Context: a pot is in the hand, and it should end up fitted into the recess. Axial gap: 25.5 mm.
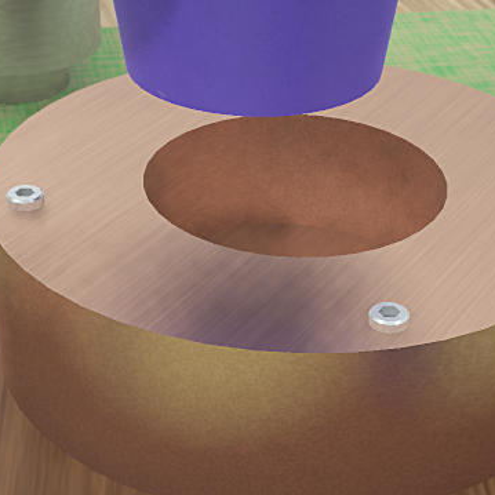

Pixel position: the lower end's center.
[255, 64]
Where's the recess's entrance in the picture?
[296, 179]
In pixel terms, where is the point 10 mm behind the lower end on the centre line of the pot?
[255, 12]
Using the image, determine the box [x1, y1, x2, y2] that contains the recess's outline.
[143, 114, 447, 257]
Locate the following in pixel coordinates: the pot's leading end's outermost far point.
[257, 18]
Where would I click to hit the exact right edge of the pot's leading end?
[381, 68]
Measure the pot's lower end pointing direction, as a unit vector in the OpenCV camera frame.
[-0.05, 0.84, 0.54]
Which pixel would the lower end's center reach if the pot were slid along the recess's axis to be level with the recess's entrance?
[253, 185]
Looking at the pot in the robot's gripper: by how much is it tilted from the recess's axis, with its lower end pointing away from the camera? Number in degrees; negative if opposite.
-1
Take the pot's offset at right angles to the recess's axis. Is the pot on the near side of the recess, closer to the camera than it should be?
Yes
